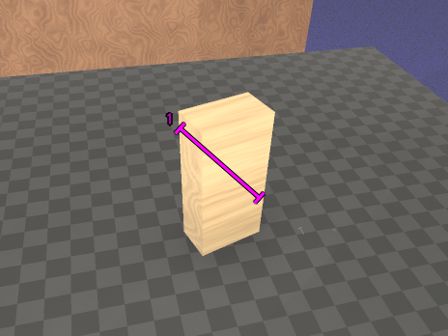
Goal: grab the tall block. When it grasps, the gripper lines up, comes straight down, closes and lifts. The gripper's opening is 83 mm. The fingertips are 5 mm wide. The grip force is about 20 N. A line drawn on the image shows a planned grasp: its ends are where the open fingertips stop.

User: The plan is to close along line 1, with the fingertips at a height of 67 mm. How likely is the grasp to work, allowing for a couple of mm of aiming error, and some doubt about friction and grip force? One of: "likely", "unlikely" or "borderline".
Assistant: likely
